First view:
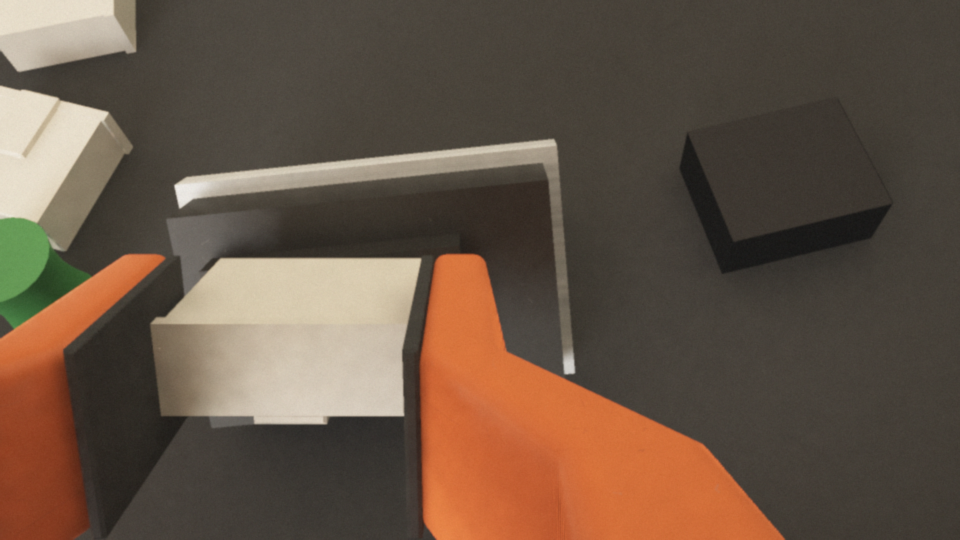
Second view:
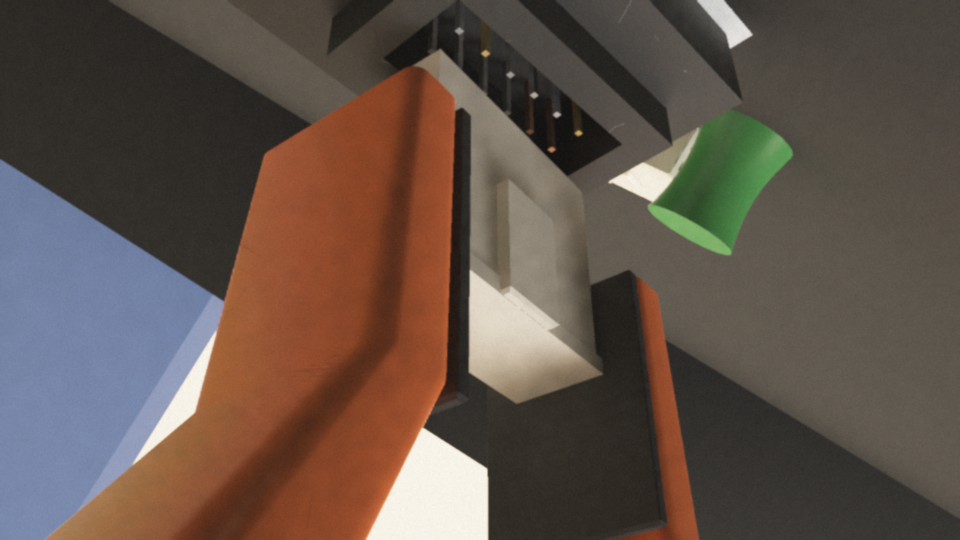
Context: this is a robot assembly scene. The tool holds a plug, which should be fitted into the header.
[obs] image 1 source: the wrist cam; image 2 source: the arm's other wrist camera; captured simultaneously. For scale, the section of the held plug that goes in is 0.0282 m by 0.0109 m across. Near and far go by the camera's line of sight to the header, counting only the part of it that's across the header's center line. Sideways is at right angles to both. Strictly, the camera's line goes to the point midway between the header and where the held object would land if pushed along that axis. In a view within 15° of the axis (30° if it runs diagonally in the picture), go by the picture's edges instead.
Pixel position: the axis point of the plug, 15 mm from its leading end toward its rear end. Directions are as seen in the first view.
[304, 334]
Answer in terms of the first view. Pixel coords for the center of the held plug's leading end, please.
[324, 294]
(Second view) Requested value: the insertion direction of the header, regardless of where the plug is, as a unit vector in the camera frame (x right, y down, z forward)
[0.00, -0.81, 0.59]
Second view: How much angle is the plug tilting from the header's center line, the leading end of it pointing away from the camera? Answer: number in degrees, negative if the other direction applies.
0
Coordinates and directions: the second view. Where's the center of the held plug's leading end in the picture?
[479, 144]
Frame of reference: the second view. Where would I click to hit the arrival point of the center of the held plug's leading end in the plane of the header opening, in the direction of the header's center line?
[479, 131]
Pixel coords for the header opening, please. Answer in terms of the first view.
[339, 324]
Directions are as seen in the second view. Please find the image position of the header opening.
[509, 103]
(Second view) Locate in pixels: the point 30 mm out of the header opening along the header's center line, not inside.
[514, 322]
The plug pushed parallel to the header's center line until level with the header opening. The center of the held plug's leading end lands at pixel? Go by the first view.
[326, 289]
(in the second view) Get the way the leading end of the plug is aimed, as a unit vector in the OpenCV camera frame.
[0.00, -0.81, 0.59]
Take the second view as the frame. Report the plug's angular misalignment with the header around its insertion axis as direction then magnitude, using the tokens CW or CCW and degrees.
CW 6
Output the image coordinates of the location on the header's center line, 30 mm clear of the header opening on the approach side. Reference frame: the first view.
[299, 420]
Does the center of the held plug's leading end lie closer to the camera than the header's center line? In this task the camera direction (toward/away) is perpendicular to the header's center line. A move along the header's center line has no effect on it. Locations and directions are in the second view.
No
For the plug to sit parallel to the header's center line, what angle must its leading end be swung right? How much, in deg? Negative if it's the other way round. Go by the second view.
0
